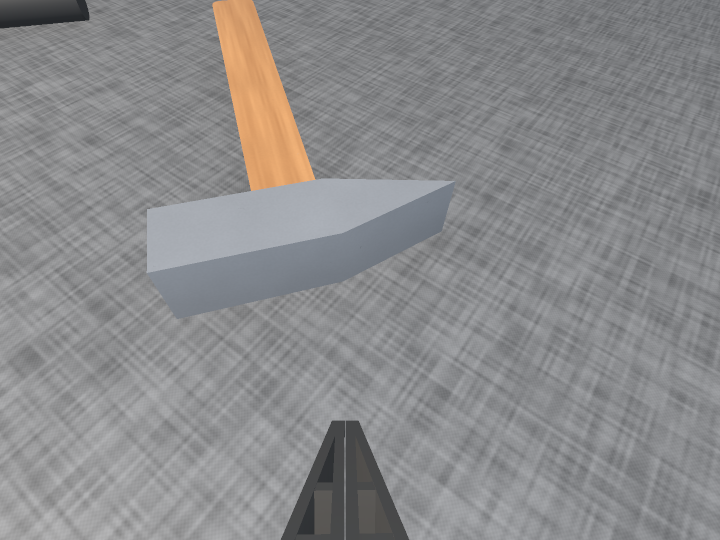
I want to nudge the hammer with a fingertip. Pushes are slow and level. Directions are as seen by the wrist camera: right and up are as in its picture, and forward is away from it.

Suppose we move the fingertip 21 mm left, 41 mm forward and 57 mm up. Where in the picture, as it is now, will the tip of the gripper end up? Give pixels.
(284, 215)

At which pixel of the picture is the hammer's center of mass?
(282, 220)

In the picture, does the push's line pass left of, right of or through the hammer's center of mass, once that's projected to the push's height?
Through it

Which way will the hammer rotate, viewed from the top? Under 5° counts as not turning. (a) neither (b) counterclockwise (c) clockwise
a

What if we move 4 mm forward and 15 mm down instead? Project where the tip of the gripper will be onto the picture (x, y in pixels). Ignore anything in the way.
(345, 502)
